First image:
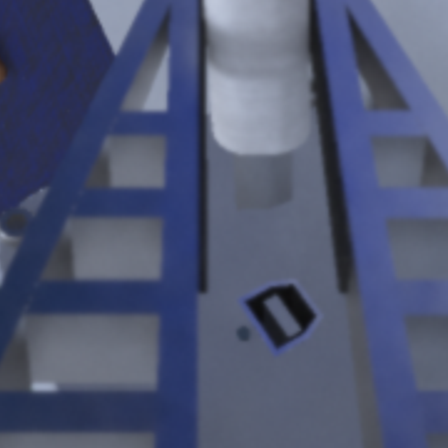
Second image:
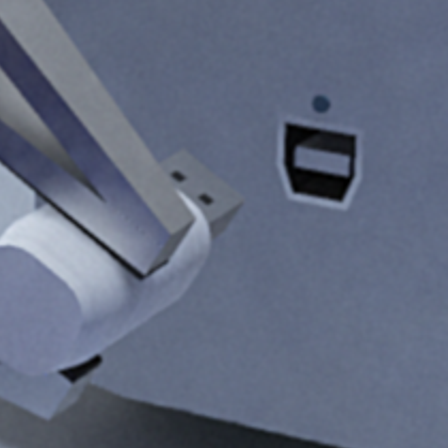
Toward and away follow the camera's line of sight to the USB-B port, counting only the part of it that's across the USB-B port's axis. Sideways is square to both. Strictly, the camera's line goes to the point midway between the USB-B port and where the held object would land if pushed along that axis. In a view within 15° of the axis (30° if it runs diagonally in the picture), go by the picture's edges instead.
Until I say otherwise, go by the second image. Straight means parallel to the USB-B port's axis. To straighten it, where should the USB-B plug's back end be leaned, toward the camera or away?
It should be leaned away from the camera.

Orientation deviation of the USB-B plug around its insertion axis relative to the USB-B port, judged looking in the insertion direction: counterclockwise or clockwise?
clockwise

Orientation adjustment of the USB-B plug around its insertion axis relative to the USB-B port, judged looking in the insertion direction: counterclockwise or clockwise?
counterclockwise

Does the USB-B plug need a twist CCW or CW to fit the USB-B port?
It needs a 31° twist CCW.

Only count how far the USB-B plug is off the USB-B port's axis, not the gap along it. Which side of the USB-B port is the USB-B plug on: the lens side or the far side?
the lens side

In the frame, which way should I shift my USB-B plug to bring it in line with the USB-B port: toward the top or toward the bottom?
bottom
